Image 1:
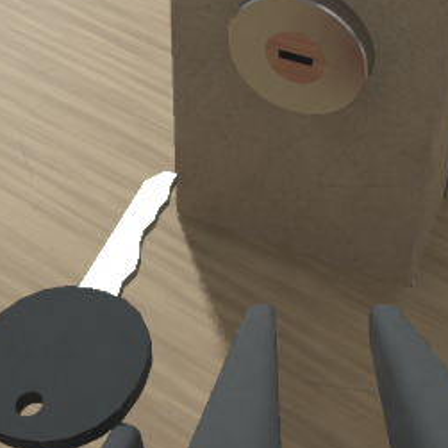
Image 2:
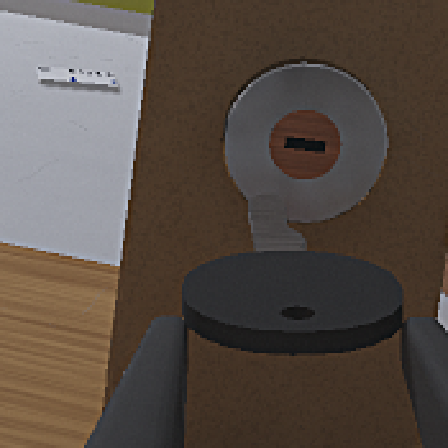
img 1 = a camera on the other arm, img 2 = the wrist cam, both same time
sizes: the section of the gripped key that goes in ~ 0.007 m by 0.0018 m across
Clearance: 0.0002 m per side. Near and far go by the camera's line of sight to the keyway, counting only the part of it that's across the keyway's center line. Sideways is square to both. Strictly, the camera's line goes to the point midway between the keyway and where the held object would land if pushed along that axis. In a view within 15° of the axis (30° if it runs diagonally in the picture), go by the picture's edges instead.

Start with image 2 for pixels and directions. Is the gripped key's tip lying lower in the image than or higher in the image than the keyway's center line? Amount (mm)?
higher, 2.2 mm
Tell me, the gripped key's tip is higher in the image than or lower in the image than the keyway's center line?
higher
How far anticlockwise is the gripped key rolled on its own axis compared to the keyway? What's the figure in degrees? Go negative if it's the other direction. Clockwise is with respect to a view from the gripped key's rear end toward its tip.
7.8
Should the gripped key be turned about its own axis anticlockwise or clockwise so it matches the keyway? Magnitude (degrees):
clockwise, 7.8°
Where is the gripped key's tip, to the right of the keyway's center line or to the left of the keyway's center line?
left
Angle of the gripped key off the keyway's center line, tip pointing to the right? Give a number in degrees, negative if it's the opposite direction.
-0.9
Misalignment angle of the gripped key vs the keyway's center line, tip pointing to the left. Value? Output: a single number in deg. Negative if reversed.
0.9
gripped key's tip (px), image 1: x=171, y=176
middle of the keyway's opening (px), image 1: x=295, y=57
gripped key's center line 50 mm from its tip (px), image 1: x=27, y=416
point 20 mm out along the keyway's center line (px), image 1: x=259, y=121
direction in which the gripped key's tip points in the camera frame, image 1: [0.36, -0.58, 0.73]
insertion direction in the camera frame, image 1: [0.38, -0.57, 0.73]
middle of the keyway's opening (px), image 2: x=305, y=144
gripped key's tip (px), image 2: x=270, y=198
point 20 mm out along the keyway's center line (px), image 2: x=314, y=175
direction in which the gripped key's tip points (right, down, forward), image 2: [-0.01, -0.14, 0.99]
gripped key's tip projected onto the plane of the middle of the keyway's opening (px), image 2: x=259, y=132
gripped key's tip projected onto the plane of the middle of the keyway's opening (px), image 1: x=255, y=42
